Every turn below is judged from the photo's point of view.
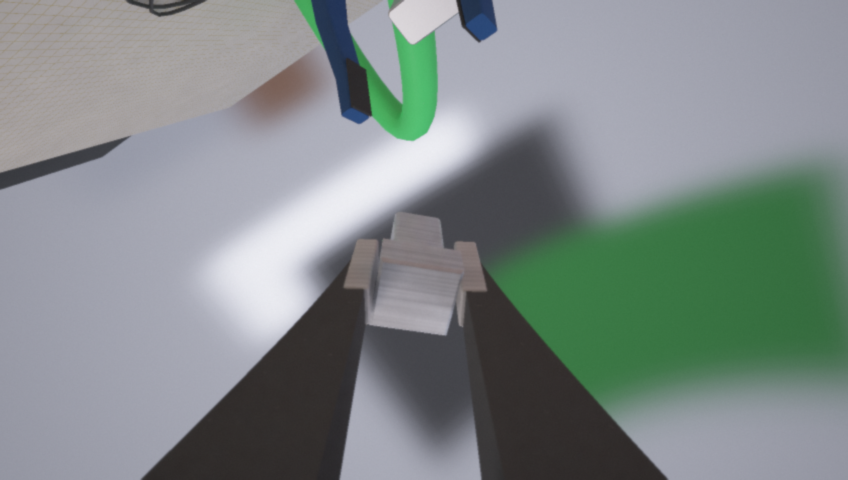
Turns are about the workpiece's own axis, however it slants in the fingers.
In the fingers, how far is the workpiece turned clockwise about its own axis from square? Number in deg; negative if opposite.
+9

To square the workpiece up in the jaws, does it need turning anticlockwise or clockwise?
Anticlockwise
